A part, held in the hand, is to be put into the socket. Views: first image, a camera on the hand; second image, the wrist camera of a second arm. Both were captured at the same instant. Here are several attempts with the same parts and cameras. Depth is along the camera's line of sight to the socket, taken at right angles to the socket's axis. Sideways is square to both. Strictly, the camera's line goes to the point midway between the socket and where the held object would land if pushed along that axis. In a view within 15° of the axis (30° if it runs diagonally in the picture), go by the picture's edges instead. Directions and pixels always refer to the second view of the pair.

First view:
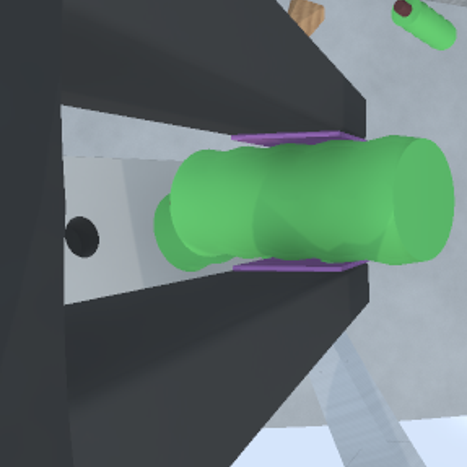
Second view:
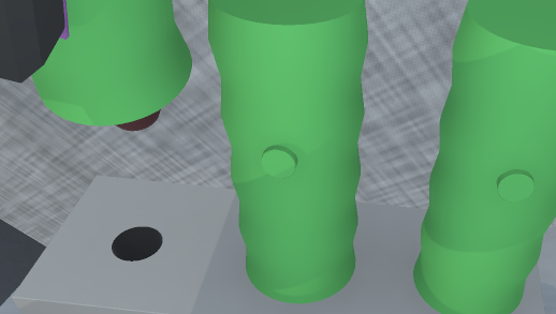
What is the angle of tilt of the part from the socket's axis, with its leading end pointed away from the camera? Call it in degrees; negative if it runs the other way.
+12
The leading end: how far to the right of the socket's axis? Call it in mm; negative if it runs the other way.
+5.8
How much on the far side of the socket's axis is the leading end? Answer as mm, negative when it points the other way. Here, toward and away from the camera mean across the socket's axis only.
-3.5

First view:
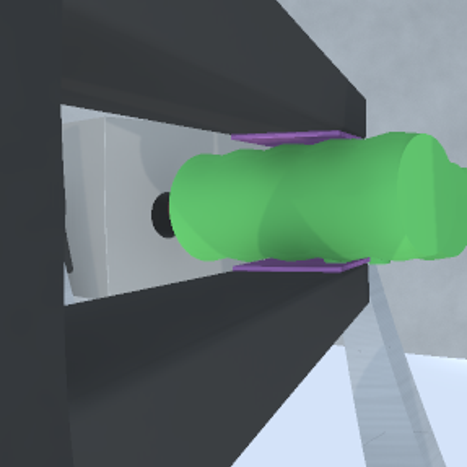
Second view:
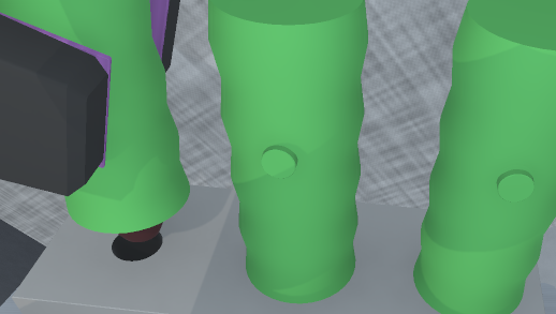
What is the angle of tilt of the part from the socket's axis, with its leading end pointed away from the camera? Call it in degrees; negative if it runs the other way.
-2
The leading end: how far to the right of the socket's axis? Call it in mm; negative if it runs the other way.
+1.4
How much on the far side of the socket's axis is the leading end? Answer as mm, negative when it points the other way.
+0.4

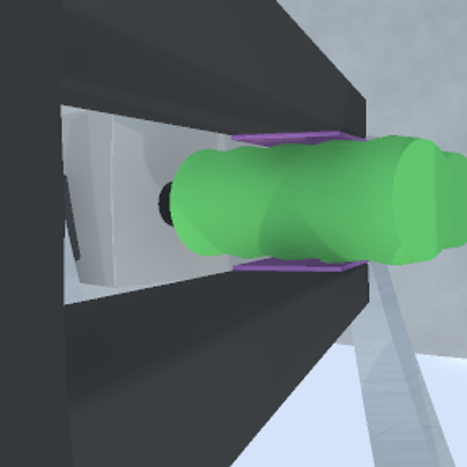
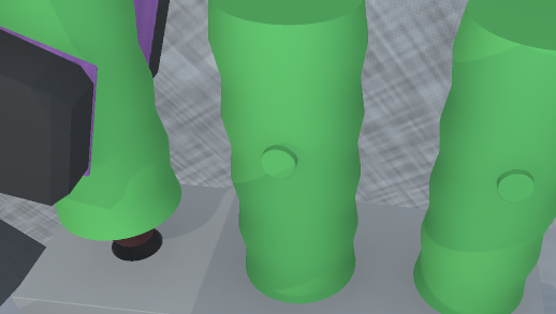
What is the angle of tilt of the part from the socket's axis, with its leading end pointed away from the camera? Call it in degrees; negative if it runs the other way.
0
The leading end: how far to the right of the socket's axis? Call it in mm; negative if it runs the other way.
0.0
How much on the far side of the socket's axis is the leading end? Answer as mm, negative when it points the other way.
+0.2
